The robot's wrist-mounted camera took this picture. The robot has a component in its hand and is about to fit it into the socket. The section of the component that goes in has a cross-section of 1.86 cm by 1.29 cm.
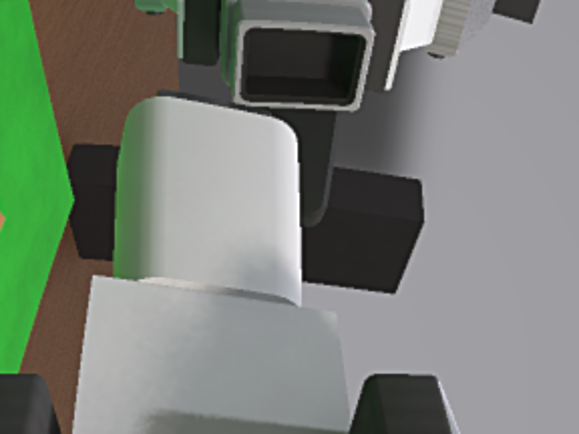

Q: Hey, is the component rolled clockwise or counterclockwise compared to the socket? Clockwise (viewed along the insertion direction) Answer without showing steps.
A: clockwise
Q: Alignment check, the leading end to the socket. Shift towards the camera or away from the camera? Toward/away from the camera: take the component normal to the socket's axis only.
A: towards
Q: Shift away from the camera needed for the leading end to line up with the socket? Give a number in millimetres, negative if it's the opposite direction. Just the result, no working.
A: -2.4
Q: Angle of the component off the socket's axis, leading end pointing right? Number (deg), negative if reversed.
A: 1
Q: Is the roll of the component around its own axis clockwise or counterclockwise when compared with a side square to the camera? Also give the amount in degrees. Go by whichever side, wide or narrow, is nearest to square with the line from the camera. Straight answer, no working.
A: 13 degrees clockwise
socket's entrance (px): (302,68)
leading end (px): (205,128)
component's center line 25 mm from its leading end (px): (205,233)
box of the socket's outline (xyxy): [245, 32, 361, 102]
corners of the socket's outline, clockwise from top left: (250,32), (361,39), (349,102), (245,97)
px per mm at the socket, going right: 5.8
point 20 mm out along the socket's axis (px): (319,133)
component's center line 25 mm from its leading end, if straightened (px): (210,233)
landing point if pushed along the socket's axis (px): (204,92)
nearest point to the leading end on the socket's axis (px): (311,102)
